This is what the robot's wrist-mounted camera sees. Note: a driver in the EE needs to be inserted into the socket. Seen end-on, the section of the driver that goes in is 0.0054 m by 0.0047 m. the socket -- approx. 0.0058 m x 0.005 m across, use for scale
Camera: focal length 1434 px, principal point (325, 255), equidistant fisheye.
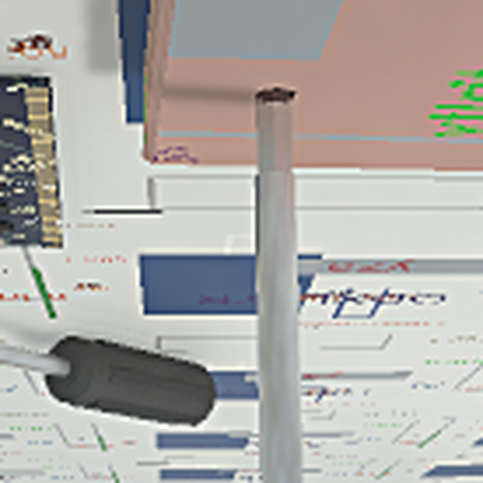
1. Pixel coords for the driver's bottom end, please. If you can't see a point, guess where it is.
(273, 105)
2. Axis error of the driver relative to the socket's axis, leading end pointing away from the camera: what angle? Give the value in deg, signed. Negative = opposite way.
0
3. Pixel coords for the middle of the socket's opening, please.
(275, 95)
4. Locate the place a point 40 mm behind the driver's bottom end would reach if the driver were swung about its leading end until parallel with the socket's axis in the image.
(279, 405)
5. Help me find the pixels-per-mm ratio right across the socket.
7.6
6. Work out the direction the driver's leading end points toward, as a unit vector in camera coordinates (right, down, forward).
[-0.03, -0.97, 0.25]
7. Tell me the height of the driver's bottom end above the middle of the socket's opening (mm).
1.0 mm
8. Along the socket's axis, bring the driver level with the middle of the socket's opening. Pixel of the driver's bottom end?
(273, 98)
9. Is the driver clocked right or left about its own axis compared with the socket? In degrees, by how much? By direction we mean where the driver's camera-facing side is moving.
Can't tell exactly from this view: probably between 23° left and 18° right. I'd look again from closer, or from another side.
